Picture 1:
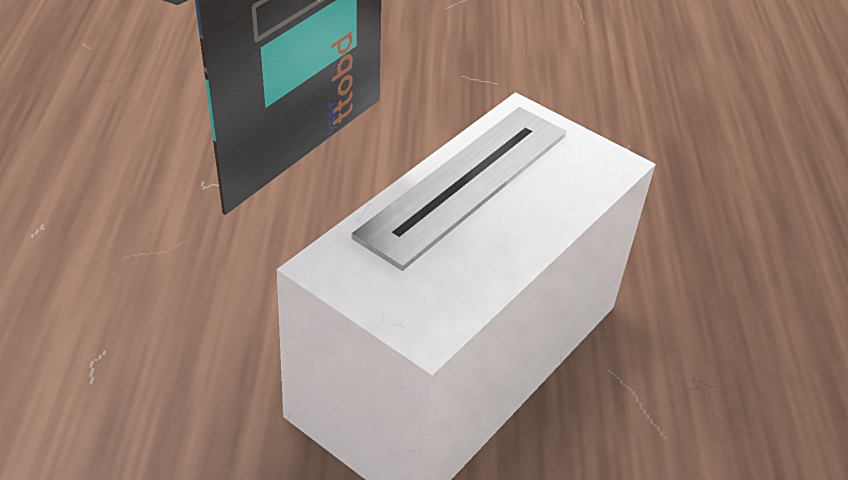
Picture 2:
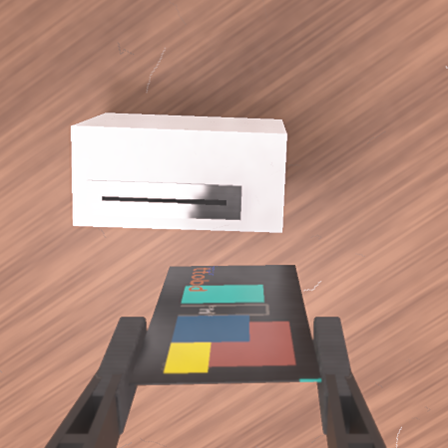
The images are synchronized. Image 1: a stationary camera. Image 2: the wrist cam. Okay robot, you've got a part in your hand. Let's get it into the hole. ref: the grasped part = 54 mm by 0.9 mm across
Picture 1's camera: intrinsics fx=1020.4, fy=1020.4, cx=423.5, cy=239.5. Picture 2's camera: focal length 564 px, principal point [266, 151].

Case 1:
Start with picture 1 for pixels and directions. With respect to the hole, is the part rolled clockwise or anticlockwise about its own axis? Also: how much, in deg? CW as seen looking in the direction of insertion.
Anticlockwise, 2°

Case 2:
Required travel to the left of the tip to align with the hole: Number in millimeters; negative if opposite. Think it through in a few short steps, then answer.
Tip at [306, 153], hole at [466, 178]
Gap along the axis ≈ 13.1 mm
Pushed straight in, it lands at [306, 195]
Its miss has a component of 158.3 px to the left
Scale that way ≈ 4.05 px/mm
Offset = 158.3 / 4.05 = 39.1 mm
Answer: -39.1

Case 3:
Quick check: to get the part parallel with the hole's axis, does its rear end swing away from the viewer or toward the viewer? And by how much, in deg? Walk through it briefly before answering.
If it were straight, the part would be seen about 51° from end-on
It's seen about 50° from end-on
Its rear end leans 51 - 50 = 1° toward the viewer, so its tip points away from the viewer
Answer: Away, 1°

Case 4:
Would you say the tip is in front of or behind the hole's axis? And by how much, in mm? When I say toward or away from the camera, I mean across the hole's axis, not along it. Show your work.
Picture 1: tip at [306, 153], hole at [466, 178]
Picture 2: tip at [232, 266], hole at [164, 200]
Let g be the gap along the axis, d the offset away from picture 1's camera, and s the offset to the right in picture 1
s ≈ -39.1 mm
In picture 1 it looks 1.1 mm out along the axis: 0.76 g + 0.64 d + 0.06 s = 1.1
In picture 2 it looks 8.2 mm out along the axis: 0.3 g + 0.89 d - 0.33 s = 8.2
Solving: g = 12.5 mm, d = -9.5 mm
Answer: In front, 9.5 mm
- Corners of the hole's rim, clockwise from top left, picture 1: [391, 232], [525, 127], [532, 131], [399, 237]
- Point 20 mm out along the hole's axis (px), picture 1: [474, 114]
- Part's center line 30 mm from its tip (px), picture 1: [301, 45]
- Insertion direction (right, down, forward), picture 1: [-0.07, 0.72, 0.69]
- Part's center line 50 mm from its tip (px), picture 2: [229, 321]
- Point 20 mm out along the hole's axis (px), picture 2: [155, 213]
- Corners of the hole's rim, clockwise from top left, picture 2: [101, 195], [226, 200], [226, 205], [101, 201]
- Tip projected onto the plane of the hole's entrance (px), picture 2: [234, 255]

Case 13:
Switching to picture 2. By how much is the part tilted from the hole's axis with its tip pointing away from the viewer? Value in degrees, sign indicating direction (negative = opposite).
0
